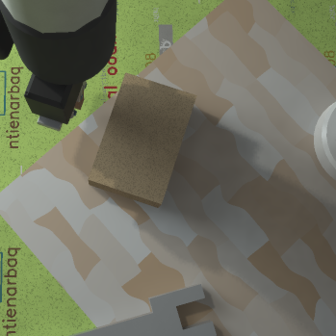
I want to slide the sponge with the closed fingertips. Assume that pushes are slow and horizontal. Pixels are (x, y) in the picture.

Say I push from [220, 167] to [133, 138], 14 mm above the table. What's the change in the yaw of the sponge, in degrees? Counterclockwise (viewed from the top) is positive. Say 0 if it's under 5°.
0
